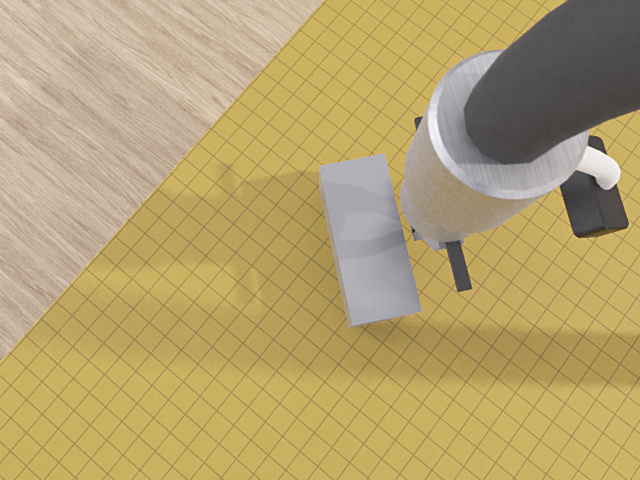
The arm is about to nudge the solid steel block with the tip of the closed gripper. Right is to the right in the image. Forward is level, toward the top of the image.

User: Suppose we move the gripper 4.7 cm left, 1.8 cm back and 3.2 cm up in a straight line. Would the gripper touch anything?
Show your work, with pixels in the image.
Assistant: Path of the gripper's tip: (418, 230) to (366, 243)
Height above the table: 4.3 cm to 7.5 cm
After 1.3 cm, a finger hits the solid steel block at (400, 221).
Answer: Yes
